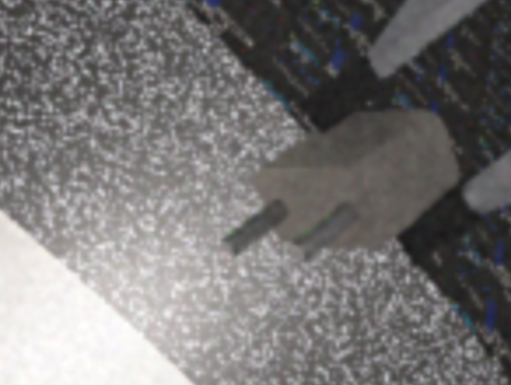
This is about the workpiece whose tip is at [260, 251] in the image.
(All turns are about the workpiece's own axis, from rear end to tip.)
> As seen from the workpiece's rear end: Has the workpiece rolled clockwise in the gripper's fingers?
no
